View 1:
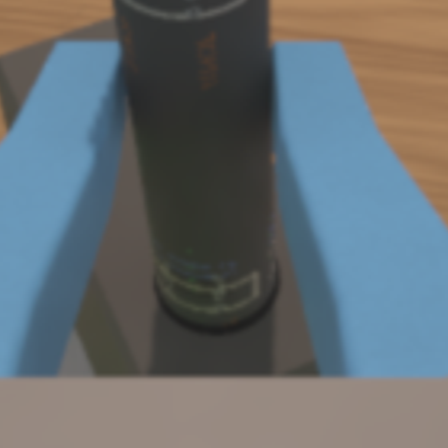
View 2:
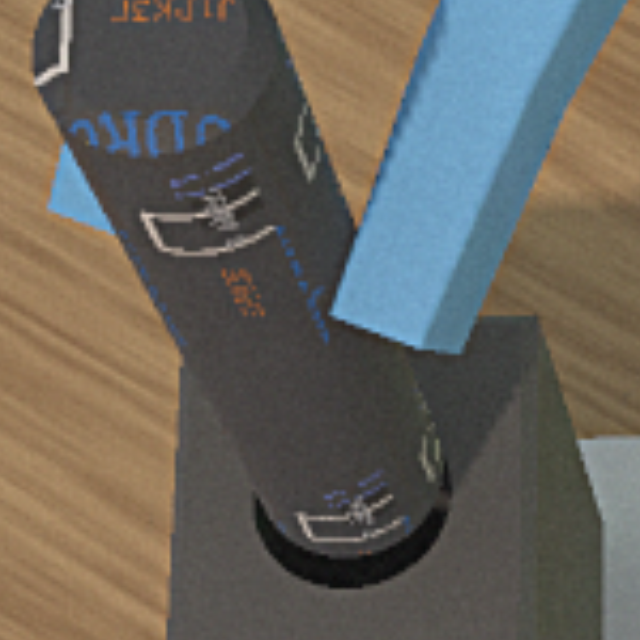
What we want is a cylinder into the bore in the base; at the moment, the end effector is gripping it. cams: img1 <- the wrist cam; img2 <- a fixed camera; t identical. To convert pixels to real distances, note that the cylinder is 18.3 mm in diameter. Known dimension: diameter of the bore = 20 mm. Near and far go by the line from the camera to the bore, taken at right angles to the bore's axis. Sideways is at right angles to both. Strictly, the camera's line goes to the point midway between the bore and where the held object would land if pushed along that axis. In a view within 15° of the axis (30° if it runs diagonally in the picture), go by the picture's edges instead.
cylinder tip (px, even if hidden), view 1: (216,277)
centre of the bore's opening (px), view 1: (217,277)
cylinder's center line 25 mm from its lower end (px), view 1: (208,183)
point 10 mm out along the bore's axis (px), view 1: (215,243)
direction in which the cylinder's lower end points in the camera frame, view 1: [0.04, 0.66, 0.75]
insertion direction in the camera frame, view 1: [0.02, 0.65, 0.76]
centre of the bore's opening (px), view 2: (352,497)
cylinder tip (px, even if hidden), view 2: (354,478)
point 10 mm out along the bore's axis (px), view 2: (332,456)
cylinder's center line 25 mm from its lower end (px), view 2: (306,374)
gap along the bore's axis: 2.0 mm
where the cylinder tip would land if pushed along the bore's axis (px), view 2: (358,486)
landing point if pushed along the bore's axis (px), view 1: (216,284)

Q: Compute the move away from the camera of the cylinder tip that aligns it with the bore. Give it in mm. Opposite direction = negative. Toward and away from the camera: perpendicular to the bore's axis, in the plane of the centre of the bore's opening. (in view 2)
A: -0.8

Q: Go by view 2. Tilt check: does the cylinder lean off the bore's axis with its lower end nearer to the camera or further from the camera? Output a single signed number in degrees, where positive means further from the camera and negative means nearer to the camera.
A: 2

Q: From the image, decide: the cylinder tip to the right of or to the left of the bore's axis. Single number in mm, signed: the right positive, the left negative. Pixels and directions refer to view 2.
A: 1.0

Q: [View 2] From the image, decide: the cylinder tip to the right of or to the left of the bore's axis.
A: right

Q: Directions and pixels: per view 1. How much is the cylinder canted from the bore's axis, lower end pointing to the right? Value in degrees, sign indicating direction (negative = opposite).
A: 1
